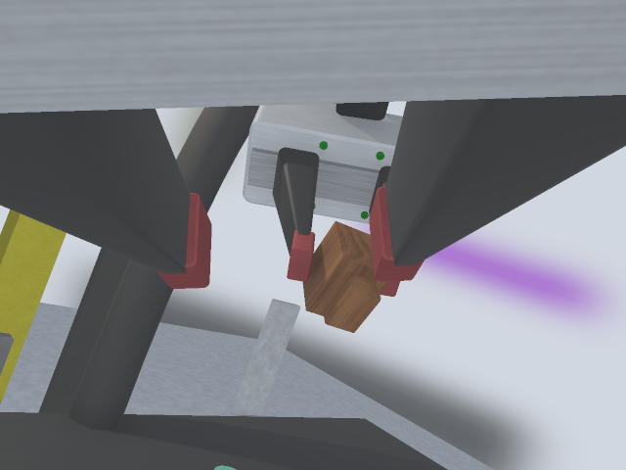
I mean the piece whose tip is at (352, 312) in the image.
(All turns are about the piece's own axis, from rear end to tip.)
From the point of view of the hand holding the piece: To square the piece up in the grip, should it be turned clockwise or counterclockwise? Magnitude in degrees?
Clockwise, 19°
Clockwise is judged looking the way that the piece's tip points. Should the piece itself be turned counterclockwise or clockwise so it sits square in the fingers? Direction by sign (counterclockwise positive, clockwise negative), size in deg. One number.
-19
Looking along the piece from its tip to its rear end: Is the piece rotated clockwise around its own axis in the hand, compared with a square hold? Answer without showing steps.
Yes
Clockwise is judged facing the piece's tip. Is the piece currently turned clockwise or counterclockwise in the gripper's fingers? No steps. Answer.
Clockwise
